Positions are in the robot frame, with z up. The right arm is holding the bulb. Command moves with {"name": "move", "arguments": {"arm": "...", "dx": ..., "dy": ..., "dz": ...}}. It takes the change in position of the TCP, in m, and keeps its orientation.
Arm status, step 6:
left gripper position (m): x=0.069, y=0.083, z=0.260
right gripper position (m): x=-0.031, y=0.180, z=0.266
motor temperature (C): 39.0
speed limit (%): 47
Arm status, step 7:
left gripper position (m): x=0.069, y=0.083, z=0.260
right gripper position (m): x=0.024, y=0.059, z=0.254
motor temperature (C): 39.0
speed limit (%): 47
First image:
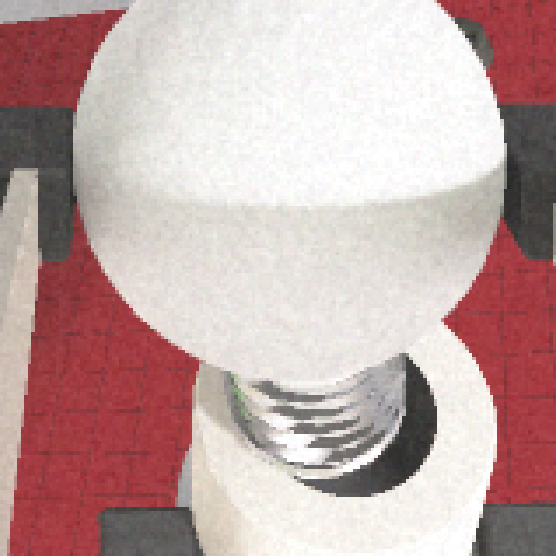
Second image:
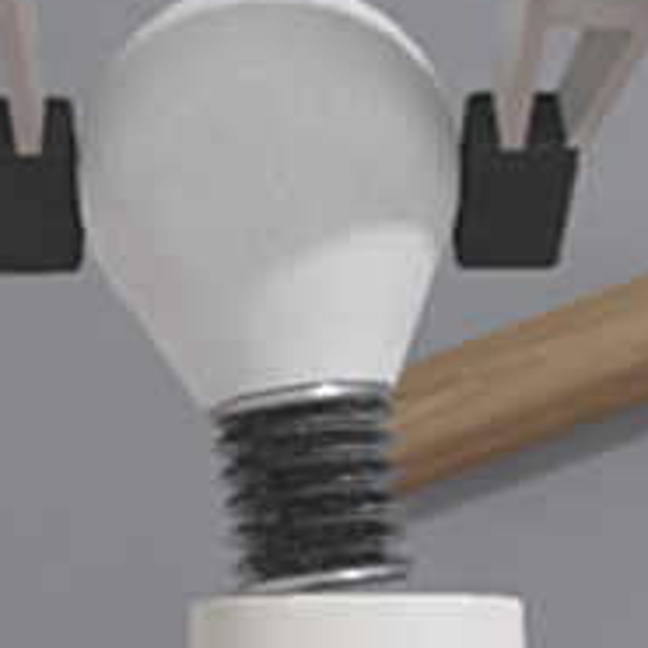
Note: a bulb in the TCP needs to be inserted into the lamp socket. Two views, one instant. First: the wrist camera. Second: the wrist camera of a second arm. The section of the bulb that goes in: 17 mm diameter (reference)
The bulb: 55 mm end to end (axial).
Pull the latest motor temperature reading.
39.0 C
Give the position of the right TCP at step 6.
x=-0.031, y=0.180, z=0.266
